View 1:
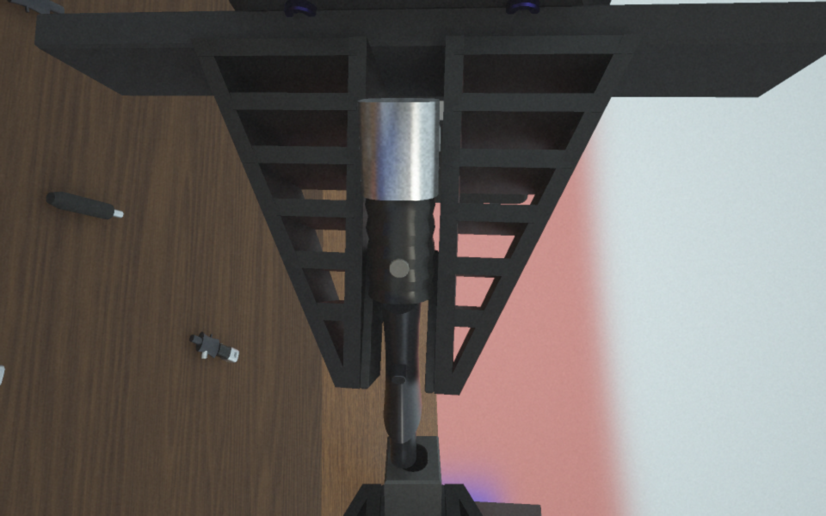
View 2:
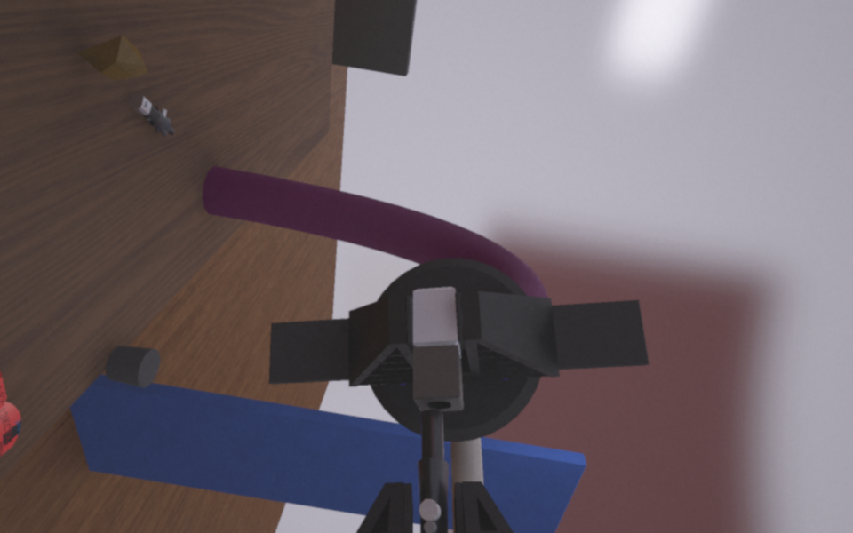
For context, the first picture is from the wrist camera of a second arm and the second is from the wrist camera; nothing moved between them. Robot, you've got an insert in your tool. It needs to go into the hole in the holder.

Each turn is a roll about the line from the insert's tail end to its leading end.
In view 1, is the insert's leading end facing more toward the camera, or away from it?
away

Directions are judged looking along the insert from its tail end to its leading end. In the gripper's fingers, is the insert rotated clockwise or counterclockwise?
counterclockwise
